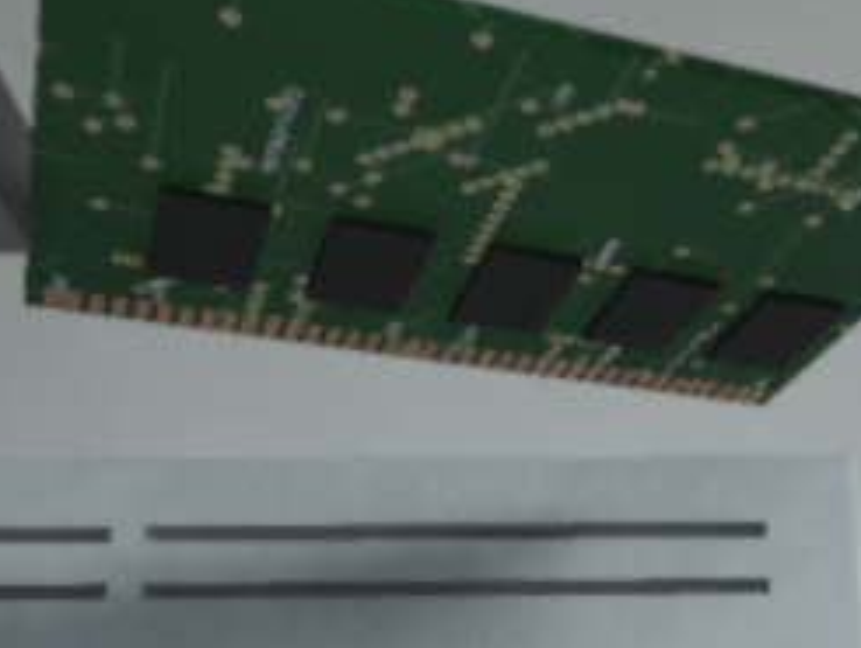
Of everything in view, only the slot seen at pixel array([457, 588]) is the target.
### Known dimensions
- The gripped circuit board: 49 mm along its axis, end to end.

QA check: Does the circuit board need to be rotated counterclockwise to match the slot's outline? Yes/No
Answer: No
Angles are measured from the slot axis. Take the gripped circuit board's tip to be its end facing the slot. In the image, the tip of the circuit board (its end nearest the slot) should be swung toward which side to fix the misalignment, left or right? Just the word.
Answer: right
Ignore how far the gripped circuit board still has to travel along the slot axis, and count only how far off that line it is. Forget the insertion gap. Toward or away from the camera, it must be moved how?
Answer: Toward the camera
